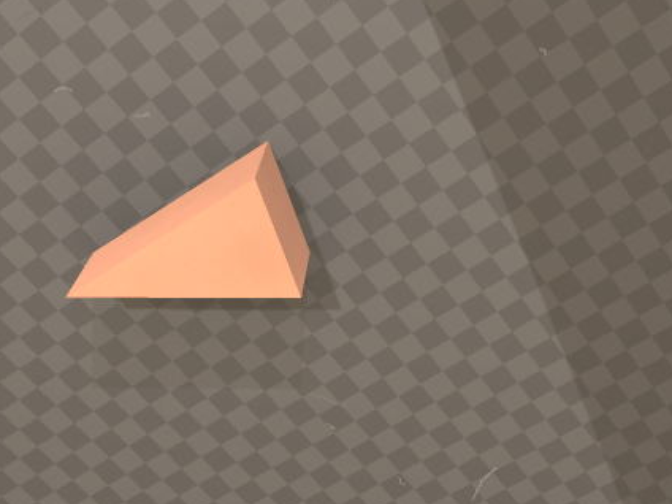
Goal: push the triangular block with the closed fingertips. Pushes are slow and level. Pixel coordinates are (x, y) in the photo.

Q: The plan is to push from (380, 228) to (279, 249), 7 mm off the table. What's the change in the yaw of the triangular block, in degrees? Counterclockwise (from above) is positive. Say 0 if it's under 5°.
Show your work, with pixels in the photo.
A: In the photo, it goes mostly left.
The center of mass is at (214, 237). Projected to the push's height, it's at (218, 226).
The push's line passes below the center of mass.
Pushing left, below the center of mass, turns it clockwise.
Answer: -19
